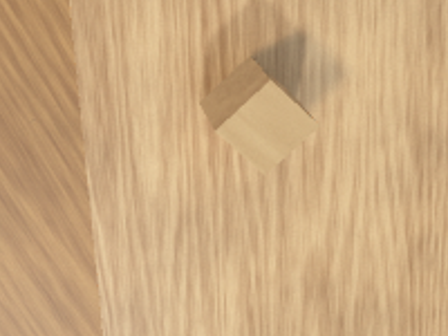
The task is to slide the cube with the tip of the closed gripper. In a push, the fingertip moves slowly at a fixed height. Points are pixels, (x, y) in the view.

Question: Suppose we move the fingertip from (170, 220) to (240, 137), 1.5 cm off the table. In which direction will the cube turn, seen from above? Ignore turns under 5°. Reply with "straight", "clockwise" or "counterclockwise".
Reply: straight
